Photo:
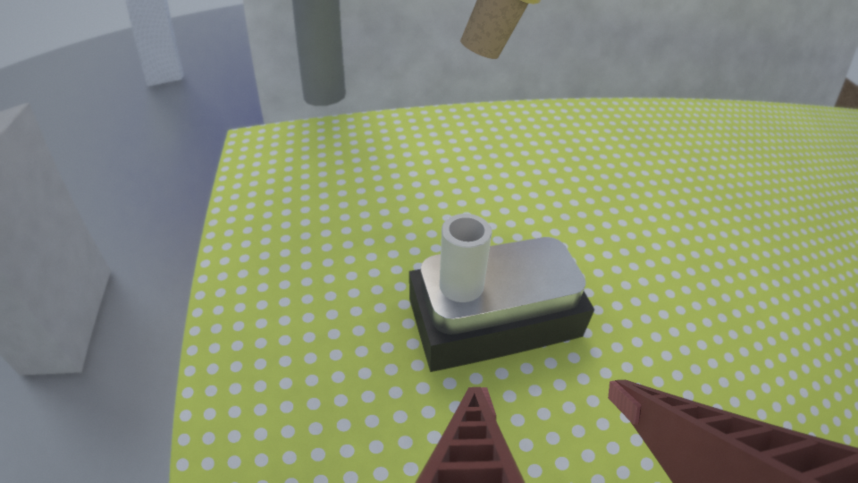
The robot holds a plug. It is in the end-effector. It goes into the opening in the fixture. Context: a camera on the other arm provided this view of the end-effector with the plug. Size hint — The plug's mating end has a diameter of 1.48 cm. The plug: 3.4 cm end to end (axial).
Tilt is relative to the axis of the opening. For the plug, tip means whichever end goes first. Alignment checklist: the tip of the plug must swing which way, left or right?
right
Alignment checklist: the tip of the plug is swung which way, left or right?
left
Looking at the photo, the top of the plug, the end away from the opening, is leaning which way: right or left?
right
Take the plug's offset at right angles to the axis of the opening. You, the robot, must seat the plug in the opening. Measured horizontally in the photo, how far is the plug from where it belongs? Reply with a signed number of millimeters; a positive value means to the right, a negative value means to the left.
-0.7 mm
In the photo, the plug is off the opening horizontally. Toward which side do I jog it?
The right side
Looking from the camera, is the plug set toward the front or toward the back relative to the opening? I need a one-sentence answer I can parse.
It is set toward the front.
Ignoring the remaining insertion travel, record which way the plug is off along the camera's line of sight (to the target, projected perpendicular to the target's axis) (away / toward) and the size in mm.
Toward, 3.5 mm
